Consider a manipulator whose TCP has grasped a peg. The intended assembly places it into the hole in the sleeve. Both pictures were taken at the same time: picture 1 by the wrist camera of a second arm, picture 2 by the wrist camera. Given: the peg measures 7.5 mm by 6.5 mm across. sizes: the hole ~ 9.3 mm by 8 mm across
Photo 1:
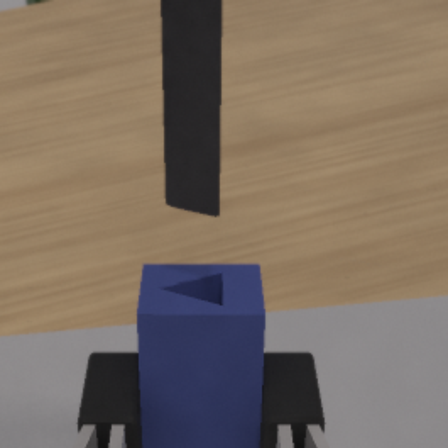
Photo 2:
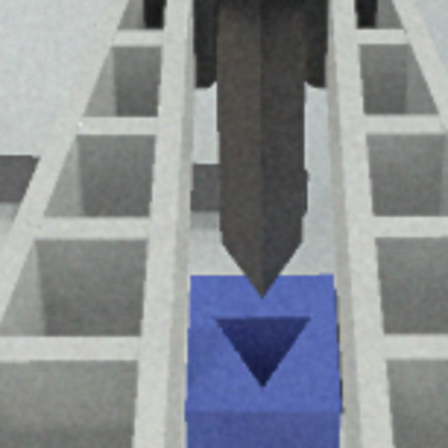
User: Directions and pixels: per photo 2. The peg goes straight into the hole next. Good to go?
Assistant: Yes. It's lined up and straight, so guide it straight in.
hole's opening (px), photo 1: (201, 287)
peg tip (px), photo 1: (201, 207)
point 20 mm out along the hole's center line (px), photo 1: (201, 130)
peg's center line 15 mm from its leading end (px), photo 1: (201, 79)
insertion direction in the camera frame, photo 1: [0.00, 0.83, 0.56]
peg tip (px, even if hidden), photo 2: (261, 264)
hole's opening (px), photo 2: (262, 340)
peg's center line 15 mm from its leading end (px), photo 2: (261, 145)
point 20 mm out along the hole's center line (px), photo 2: (261, 193)
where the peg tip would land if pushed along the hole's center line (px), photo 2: (262, 340)
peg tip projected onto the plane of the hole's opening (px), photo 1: (201, 287)
